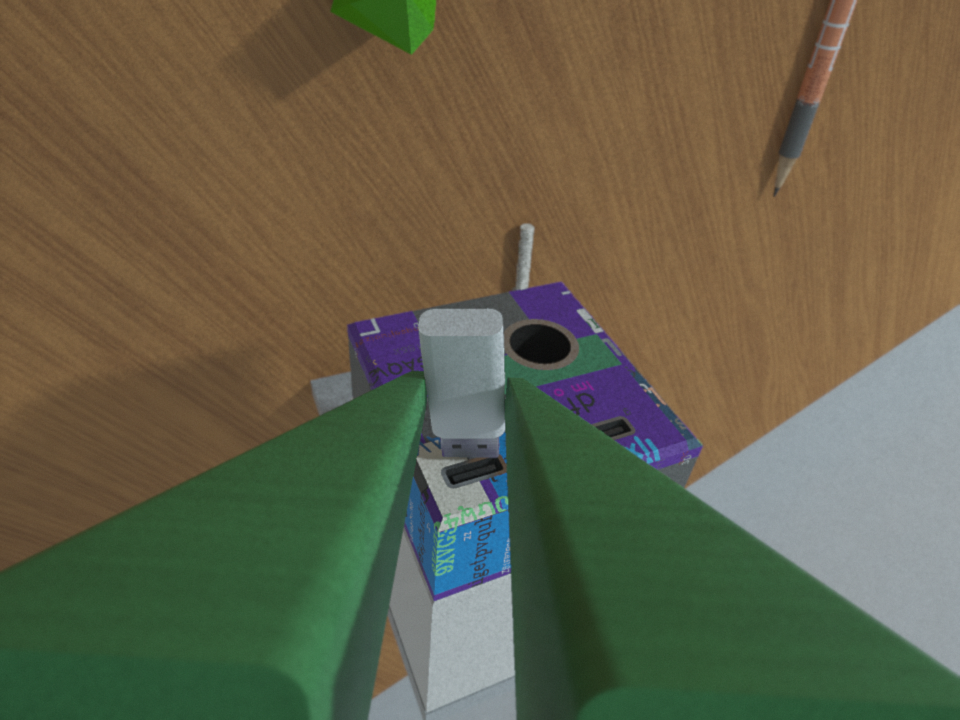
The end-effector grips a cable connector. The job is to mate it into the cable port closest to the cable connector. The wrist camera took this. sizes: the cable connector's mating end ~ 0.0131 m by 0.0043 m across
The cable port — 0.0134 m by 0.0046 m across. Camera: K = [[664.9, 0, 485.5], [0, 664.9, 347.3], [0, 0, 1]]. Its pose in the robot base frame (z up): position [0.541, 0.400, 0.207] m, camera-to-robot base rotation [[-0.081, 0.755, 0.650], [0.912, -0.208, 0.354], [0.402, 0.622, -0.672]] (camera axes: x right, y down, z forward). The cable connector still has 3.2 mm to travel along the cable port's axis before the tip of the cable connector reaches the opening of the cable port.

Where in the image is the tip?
(470, 450)

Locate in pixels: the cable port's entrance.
(474, 470)

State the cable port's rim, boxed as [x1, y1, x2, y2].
[444, 455, 504, 485]

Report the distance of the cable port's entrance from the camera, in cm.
15.7 cm

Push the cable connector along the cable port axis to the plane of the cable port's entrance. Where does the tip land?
(470, 459)

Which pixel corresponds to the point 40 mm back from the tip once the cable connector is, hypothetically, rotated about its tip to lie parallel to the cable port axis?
(484, 314)

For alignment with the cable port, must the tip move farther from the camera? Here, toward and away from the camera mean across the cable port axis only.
no

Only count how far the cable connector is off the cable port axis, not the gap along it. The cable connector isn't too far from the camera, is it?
Yes, it is.

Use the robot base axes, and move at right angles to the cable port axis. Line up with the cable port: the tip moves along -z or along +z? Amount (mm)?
+z, 3.4 mm

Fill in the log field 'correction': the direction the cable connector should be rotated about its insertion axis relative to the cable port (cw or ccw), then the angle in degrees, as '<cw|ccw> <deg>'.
ccw 25

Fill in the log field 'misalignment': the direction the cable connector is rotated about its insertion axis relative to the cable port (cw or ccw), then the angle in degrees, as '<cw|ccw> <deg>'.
cw 25

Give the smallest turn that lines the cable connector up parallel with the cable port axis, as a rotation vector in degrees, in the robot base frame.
[0, -1, -7]

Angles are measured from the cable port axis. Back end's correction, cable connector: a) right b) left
a

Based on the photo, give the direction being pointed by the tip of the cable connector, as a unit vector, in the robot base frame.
[0.99, 0.13, -0.01]

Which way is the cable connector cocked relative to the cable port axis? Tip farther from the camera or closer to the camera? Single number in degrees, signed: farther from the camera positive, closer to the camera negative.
4

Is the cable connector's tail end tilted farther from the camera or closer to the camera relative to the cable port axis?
closer

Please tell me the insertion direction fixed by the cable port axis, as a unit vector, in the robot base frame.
[1.00, 0.00, 0.00]
